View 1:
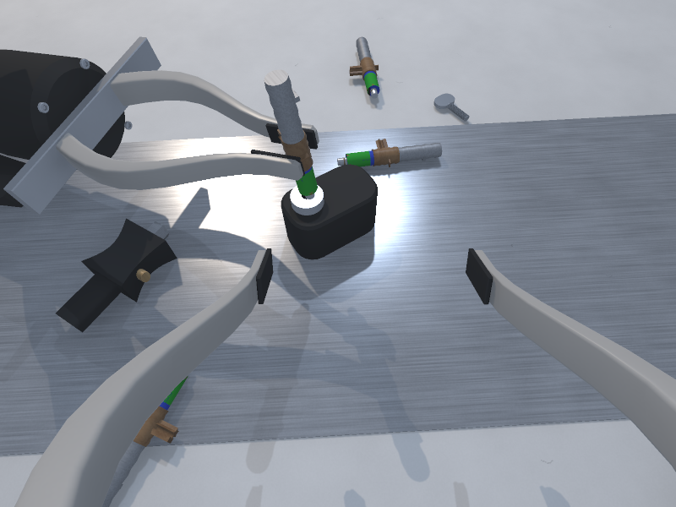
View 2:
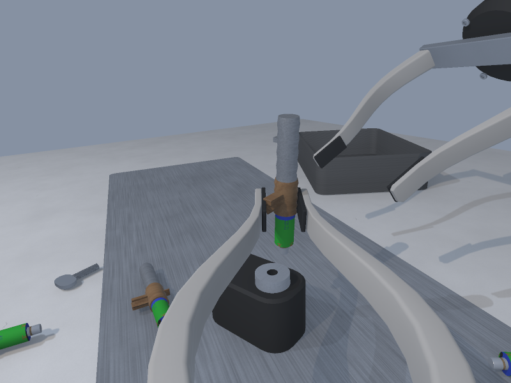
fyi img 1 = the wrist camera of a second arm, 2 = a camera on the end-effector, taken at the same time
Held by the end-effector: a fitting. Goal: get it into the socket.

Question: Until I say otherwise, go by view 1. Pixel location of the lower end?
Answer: [310, 195]

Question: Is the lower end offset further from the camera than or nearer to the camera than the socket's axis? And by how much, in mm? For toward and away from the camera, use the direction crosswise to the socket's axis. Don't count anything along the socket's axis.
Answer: Nearer, 8.1 mm

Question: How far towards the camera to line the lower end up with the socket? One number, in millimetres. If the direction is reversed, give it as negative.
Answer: -8.1

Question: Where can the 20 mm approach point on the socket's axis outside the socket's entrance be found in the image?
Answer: [303, 169]

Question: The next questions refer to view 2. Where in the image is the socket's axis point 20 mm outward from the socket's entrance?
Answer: [271, 237]

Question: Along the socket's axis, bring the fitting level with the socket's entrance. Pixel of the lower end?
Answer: [283, 266]

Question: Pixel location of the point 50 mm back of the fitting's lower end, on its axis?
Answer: [287, 162]

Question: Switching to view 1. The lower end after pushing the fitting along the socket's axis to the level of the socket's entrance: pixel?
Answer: [311, 206]

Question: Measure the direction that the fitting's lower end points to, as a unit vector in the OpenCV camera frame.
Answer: [0.13, 0.52, 0.85]

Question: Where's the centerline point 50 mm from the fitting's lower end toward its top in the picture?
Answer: [288, 121]

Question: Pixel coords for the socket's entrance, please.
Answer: [306, 195]

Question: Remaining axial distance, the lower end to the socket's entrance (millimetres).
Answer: 8.7 mm

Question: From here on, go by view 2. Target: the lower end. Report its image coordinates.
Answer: [283, 252]

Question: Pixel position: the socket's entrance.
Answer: [272, 272]

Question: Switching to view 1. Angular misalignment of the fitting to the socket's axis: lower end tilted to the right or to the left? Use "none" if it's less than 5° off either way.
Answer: Right

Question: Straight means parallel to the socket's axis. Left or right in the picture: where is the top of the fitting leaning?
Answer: Left
